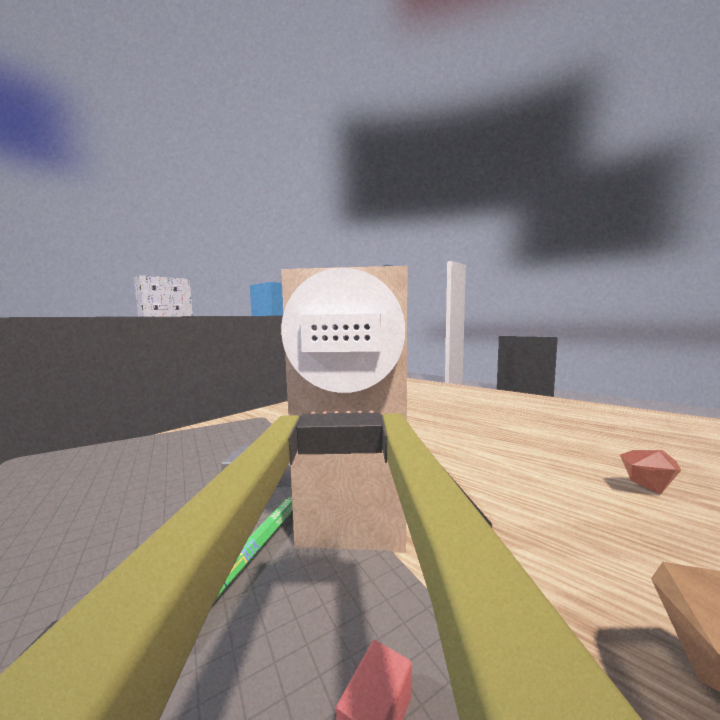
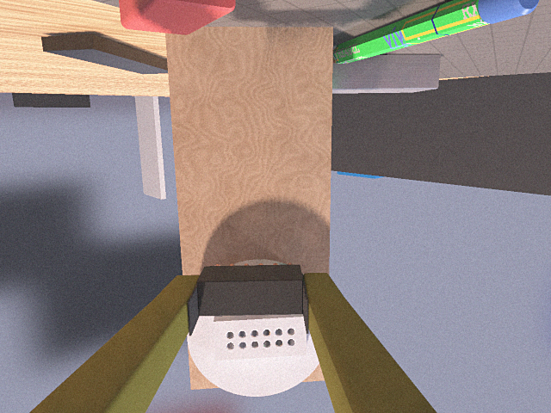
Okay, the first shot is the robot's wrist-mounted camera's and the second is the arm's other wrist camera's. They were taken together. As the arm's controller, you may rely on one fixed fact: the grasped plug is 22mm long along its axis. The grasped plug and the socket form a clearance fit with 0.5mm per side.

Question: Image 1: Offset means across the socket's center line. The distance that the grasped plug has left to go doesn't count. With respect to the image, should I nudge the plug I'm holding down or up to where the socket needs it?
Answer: up
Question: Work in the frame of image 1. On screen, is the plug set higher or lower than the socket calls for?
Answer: lower
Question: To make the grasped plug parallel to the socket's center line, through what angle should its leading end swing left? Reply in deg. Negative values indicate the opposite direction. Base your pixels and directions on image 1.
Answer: -4
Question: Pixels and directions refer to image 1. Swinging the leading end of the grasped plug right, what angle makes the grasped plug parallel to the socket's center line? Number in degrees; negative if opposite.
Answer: 4
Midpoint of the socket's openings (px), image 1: (340, 333)
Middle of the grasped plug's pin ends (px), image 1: (342, 418)
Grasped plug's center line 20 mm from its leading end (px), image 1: (340, 437)
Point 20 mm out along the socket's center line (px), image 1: (334, 335)
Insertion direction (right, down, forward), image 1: [0.07, -0.13, 0.99]
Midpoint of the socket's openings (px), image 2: (260, 338)
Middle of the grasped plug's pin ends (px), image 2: (253, 272)
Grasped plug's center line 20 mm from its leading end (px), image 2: (250, 295)
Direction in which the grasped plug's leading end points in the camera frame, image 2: [-0.01, -0.18, 0.98]
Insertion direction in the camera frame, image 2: [-0.08, -0.22, 0.97]
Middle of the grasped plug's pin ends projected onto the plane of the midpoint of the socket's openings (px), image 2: (252, 256)
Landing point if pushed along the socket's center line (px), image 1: (347, 407)
